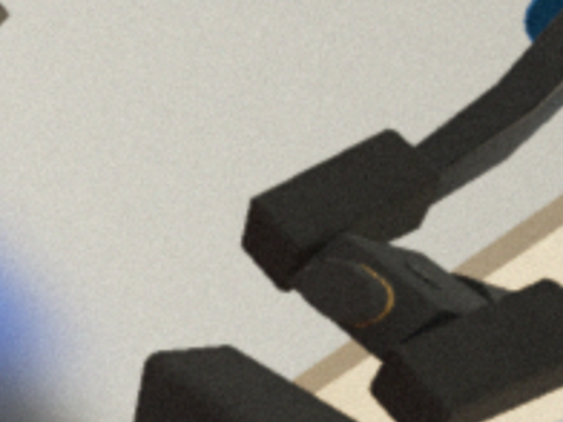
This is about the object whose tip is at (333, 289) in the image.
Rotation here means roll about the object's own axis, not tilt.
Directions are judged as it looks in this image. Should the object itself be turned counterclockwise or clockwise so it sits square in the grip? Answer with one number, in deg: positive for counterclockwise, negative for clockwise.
-7.6
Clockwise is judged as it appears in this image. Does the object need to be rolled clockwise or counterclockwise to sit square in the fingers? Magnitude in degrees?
7.6° clockwise
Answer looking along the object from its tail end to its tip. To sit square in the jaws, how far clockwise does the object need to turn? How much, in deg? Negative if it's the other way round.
-7.6
